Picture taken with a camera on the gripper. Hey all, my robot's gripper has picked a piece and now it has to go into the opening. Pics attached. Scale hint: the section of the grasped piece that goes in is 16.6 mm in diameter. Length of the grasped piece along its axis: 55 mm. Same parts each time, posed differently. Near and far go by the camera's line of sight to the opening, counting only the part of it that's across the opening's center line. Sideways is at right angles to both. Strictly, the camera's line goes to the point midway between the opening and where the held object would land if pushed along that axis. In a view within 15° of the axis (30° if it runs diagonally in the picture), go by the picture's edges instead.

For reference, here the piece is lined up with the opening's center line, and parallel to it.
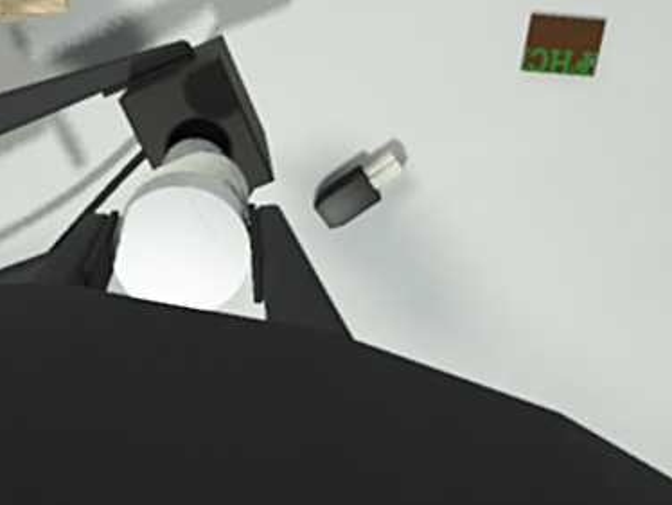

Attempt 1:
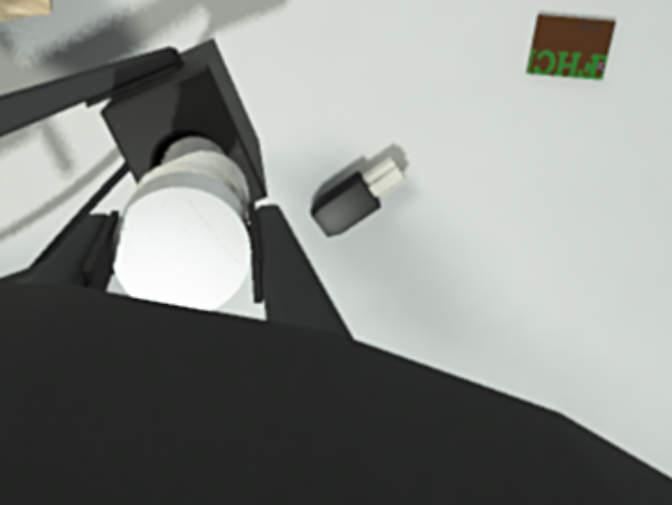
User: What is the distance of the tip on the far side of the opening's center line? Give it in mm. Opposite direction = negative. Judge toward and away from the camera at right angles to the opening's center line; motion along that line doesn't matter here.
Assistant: -1.8
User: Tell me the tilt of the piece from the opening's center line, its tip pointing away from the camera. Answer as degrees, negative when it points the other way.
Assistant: 0.0
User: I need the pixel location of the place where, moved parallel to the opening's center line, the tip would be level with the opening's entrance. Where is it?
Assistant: (196, 160)
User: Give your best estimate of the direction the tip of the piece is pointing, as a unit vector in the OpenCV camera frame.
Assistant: [-0.07, -0.34, 0.94]

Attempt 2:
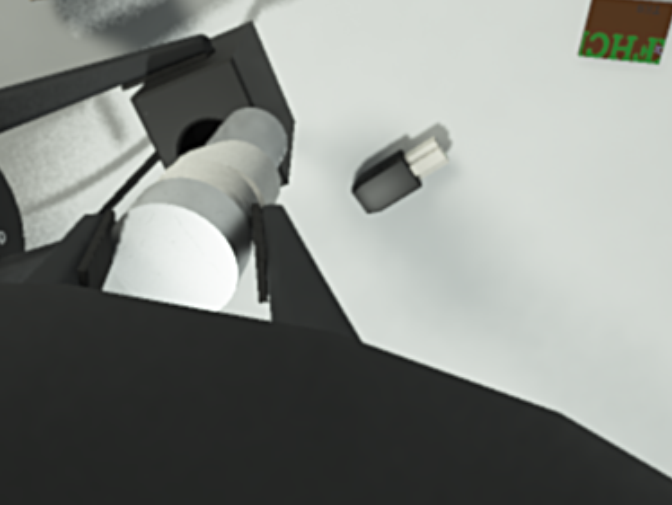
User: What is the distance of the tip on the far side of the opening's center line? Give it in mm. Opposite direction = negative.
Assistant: -13.4
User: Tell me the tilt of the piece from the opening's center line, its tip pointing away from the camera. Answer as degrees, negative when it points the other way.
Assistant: -11.1
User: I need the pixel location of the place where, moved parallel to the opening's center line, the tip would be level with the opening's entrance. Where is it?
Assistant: (260, 118)
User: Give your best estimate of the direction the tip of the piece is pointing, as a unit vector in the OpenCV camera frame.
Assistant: [0.24, -0.50, 0.83]

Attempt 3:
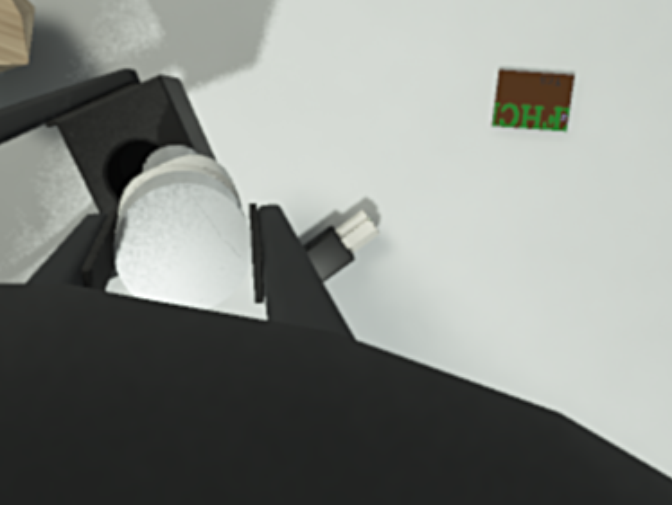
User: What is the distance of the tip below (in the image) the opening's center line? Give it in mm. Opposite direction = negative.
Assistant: -0.3
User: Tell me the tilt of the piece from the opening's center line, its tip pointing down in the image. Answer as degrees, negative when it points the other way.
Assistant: -6.9
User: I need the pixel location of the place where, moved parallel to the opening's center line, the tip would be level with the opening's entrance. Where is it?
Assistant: (179, 172)
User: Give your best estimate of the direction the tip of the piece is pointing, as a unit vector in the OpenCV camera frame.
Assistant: [-0.17, -0.29, 0.94]

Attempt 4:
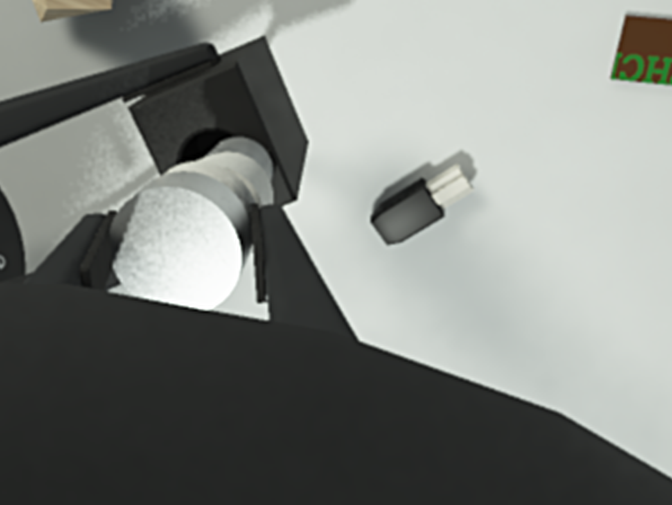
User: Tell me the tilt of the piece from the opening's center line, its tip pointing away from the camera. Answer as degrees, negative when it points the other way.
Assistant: -2.5
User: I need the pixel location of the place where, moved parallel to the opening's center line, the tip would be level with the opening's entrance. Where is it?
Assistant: (242, 166)
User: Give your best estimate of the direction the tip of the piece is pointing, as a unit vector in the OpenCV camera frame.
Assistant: [0.16, -0.33, 0.93]

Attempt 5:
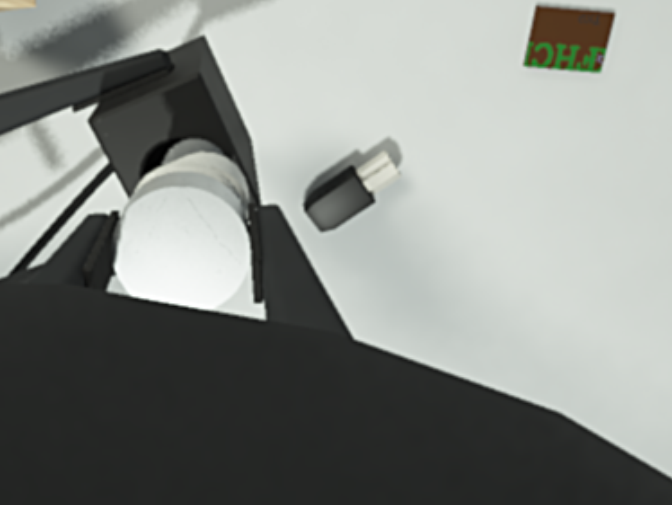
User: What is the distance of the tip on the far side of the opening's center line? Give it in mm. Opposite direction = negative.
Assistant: -2.2
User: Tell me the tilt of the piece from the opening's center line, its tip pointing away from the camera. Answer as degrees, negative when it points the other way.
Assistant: 2.6
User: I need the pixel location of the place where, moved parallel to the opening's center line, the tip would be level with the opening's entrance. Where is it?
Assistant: (195, 168)
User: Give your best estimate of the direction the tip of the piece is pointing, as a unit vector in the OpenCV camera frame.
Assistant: [-0.07, -0.33, 0.94]

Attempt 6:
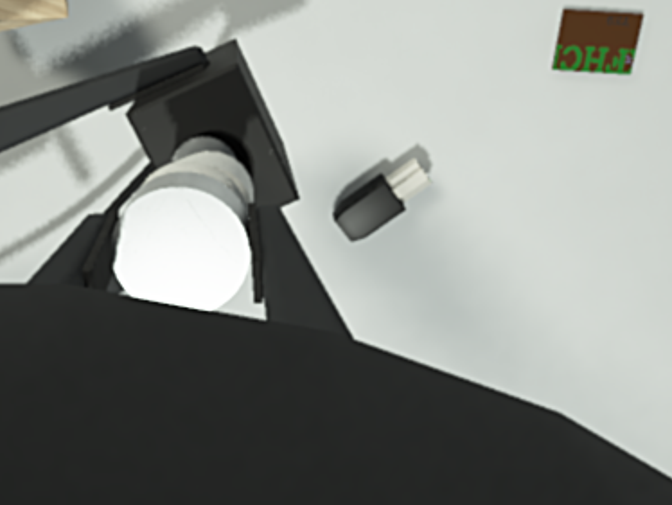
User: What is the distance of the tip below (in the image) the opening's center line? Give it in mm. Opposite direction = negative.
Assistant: 0.0
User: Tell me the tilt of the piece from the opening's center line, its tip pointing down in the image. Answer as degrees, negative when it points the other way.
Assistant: -0.8
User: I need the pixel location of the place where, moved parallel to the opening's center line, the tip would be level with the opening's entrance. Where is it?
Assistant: (204, 168)
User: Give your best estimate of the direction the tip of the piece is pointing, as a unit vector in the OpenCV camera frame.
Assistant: [-0.02, -0.34, 0.94]
